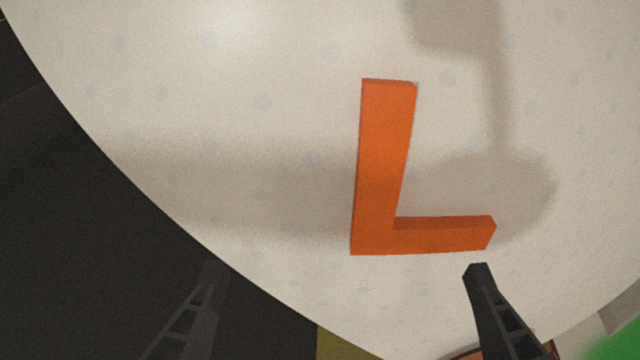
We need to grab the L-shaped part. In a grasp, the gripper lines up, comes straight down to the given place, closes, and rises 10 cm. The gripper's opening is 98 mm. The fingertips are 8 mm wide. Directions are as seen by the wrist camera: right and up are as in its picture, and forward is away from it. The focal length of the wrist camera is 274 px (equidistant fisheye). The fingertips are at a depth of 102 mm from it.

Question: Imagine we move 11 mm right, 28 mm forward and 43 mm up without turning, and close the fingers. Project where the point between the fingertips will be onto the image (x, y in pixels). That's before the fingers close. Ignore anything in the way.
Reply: (368, 166)

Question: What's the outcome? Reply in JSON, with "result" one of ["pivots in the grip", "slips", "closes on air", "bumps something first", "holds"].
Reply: {"result": "holds"}

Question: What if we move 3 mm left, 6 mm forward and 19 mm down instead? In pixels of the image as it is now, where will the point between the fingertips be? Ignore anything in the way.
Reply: (340, 311)

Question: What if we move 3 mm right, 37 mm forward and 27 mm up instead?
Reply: (349, 200)
